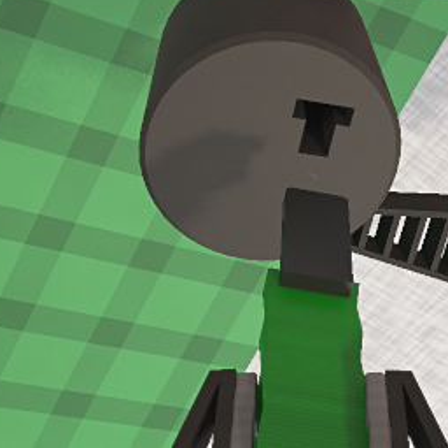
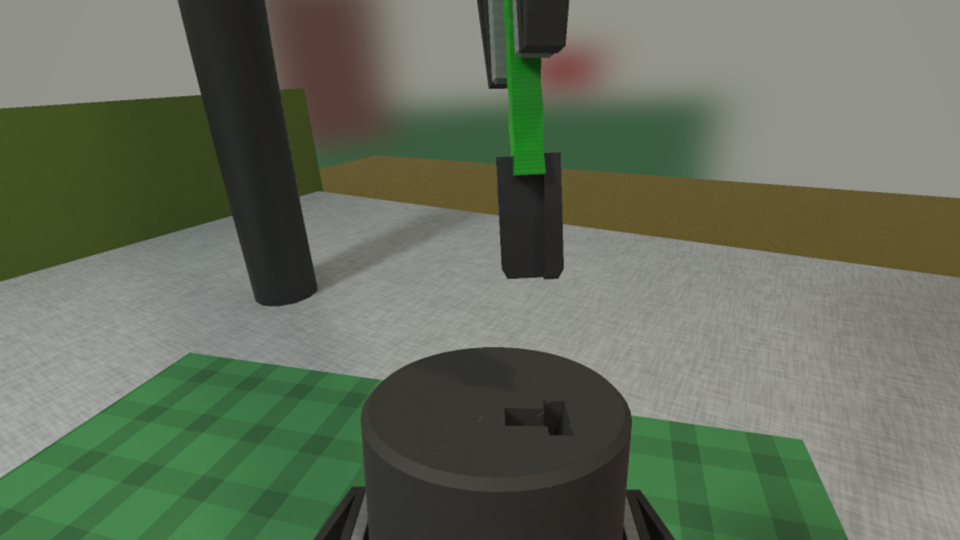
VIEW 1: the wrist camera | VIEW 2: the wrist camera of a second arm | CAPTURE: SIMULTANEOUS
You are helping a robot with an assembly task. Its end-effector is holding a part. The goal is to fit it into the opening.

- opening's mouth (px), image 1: (319, 129)
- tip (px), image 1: (310, 212)
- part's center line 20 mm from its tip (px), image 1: (310, 309)
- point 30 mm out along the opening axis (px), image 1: (337, 233)
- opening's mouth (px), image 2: (536, 416)
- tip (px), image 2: (530, 276)
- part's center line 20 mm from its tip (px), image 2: (525, 151)
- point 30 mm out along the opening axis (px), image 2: (541, 242)
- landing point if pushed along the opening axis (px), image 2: (527, 406)
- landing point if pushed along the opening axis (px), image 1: (300, 132)
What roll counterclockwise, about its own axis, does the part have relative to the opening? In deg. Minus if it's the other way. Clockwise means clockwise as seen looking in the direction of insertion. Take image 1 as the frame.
1
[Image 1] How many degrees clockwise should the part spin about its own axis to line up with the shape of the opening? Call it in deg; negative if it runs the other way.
1
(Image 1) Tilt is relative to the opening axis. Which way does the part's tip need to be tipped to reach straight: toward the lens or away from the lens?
Away from the lens, by 2°.
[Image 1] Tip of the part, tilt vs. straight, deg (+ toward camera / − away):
2°
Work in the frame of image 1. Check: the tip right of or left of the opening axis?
left
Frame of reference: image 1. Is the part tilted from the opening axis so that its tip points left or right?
right
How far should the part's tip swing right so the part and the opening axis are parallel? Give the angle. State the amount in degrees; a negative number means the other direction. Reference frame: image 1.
-5
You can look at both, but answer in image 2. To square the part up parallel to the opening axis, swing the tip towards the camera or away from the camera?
away
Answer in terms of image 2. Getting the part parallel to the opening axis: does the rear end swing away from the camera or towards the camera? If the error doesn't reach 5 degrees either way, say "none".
none
